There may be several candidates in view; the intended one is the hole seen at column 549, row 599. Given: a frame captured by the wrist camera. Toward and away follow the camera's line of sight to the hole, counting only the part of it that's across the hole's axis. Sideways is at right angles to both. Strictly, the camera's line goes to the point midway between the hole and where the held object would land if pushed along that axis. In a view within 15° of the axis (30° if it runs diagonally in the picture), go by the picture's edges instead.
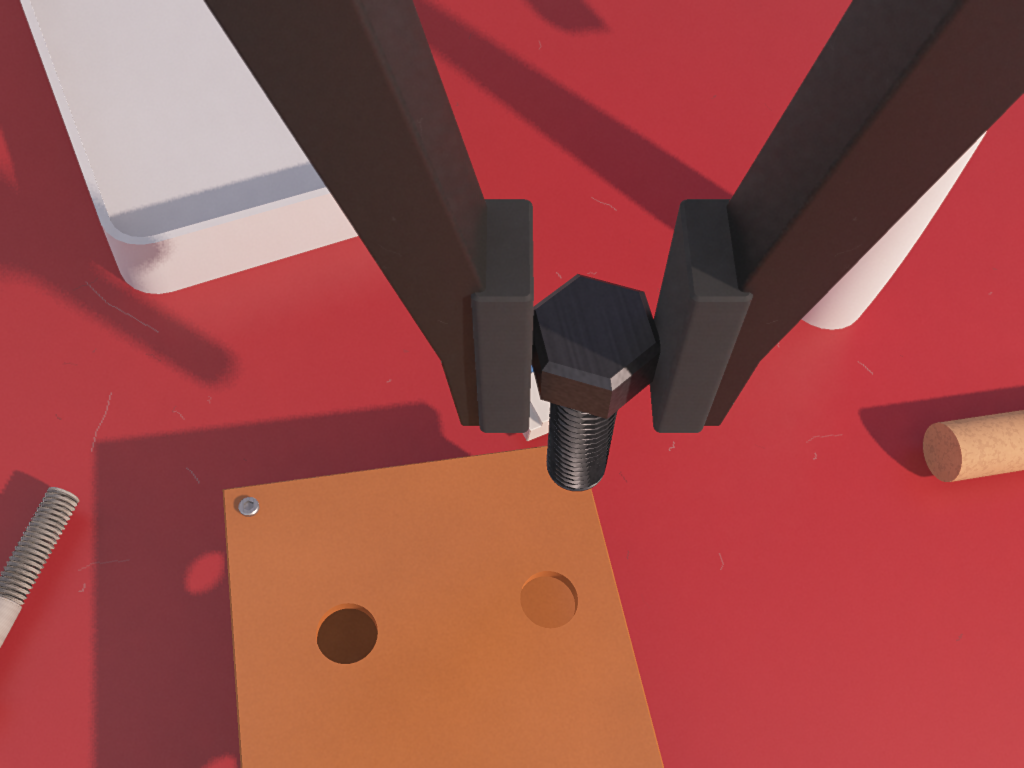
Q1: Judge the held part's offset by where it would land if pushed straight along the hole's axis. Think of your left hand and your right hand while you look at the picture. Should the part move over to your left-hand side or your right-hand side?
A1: It should move over to the right-hand side.
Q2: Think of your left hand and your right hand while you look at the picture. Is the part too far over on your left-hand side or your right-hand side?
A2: It's too far over on the left-hand side.
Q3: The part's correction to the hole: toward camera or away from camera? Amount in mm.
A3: Toward camera, 14 mm.
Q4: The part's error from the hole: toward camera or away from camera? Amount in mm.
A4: Away from camera, 14 mm.
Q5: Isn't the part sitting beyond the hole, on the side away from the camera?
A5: Yes
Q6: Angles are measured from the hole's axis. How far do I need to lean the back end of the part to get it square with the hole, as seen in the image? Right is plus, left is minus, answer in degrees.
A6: 6.2°
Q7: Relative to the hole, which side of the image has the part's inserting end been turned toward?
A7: Right
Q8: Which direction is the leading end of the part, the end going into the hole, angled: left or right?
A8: right
